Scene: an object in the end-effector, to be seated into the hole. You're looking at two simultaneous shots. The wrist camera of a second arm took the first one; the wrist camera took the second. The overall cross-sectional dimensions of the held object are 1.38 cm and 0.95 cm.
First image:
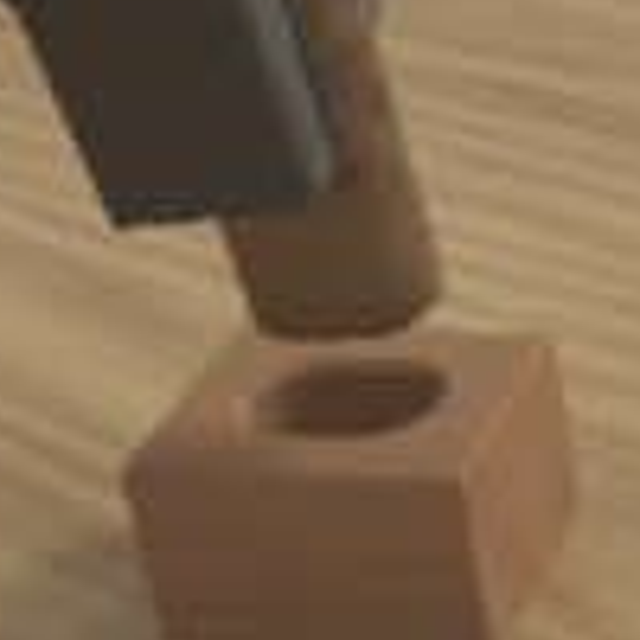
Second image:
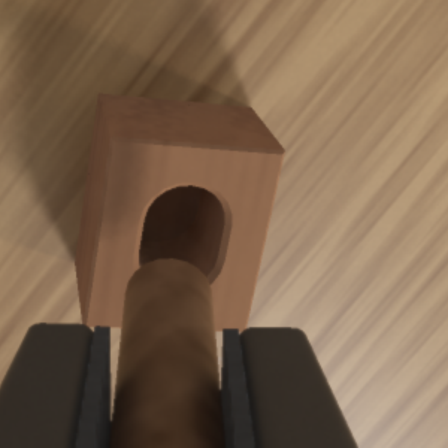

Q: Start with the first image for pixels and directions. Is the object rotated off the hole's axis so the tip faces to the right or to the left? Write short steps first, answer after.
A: Tip at (349, 302)
10 mm back along its center line: (310, 181)
If it were straight, that would be at (322, 167)
The difference has a component of 14.5 px to the left
At about 15.3 px/mm, that's 14.5 / 15.3 = 0.9 mm
Its tail end leans asin(0.9 / 10) = 5° that way, so its tip points to the right
Final answer: Right

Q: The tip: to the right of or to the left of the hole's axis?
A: Right

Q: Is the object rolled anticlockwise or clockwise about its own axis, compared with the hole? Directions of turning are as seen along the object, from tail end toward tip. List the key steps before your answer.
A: Across its tip, its midline runs from (263, 305) to (437, 298)
Matched to the hole, that would run from (264, 301) to (435, 302)
So it's rolled about 3° anticlockwise
Final answer: Anticlockwise

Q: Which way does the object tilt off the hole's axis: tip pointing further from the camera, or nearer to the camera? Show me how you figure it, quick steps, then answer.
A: If it were straight, the object would be seen about 65° from end-on
It's seen about 56° from end-on
Its tail end leans 65 - 56 = 9° nearer to the camera, so its tip points further from the camera
Final answer: Further

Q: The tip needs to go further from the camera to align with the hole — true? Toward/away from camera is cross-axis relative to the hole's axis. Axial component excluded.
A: Yes
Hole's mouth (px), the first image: (340, 396)
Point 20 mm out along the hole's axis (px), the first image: (287, 136)
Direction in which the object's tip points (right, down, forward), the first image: [0.19, 0.74, 0.64]
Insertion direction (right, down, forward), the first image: [0.13, 0.85, 0.51]
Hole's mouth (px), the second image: (182, 241)
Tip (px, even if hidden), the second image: (166, 312)
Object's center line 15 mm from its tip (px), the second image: (165, 405)
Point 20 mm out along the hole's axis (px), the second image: (223, 348)
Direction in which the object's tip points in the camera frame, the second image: [0.02, -0.28, 0.96]
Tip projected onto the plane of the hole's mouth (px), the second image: (153, 267)
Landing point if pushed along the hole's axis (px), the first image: (373, 419)

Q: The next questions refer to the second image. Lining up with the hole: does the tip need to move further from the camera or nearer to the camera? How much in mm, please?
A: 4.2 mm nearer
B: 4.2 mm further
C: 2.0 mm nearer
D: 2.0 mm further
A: C
